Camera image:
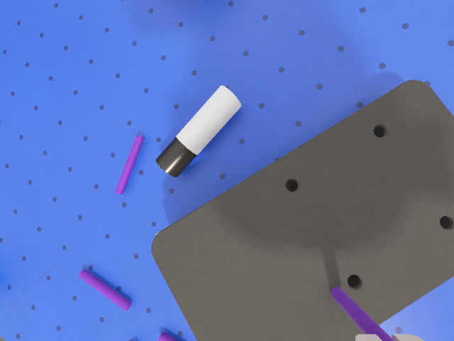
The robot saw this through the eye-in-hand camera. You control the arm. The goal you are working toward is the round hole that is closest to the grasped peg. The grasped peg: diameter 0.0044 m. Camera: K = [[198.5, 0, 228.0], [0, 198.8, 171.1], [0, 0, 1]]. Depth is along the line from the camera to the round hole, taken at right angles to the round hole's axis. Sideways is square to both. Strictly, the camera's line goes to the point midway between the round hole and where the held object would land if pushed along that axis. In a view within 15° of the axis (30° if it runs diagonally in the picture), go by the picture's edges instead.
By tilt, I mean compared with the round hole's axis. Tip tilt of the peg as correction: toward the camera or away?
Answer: As correction, the tip should be tilted 4° away from the camera.

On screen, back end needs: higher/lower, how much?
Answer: Higher, 2°

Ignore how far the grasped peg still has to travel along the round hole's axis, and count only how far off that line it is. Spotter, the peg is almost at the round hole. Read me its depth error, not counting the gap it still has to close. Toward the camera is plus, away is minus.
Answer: +3.2 mm

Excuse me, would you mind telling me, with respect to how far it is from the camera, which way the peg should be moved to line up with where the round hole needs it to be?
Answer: Farther from the camera

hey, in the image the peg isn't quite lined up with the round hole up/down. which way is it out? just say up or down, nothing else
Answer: down

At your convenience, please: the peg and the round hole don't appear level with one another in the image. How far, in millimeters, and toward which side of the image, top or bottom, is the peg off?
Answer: Toward the bottom, 7.3 mm

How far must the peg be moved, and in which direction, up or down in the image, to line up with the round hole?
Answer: 7.3 mm up
